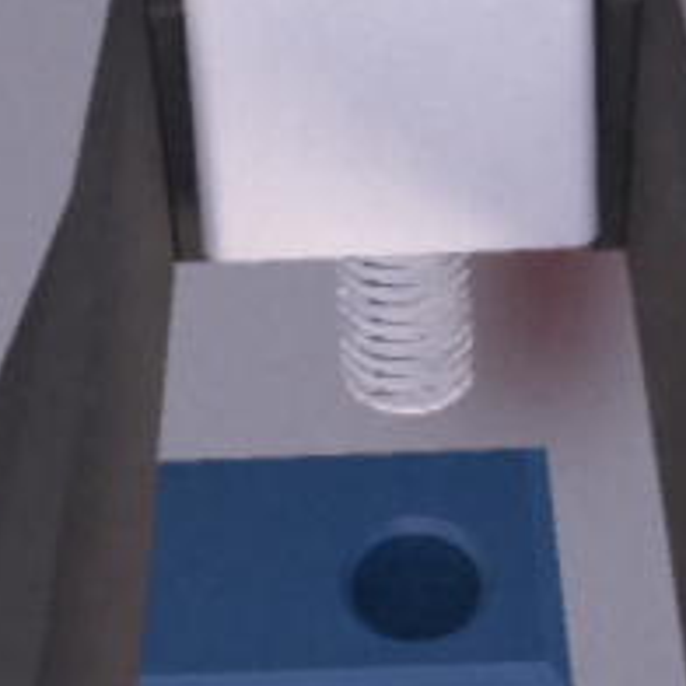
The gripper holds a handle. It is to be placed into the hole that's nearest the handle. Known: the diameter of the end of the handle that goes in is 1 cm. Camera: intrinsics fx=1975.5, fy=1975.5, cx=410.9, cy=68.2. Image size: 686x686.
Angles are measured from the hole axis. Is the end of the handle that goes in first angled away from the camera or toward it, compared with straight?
toward
